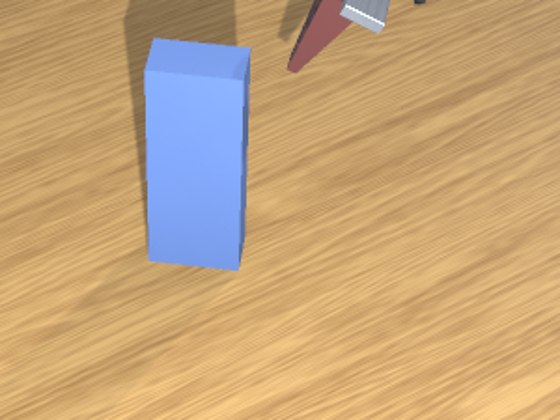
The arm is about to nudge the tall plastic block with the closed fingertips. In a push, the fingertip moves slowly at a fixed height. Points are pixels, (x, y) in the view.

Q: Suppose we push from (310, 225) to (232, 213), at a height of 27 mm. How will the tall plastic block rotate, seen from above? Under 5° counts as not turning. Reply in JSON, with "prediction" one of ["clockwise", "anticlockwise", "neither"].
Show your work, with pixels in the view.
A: In the view, it goes mostly left.
The center of mass is at (197, 158). Projected to the push's height, it's at (197, 208).
The push's line passes through the center of mass.
Pushing left, through the center of mass, slides it with almost no turn.
Answer: {"prediction": "neither"}
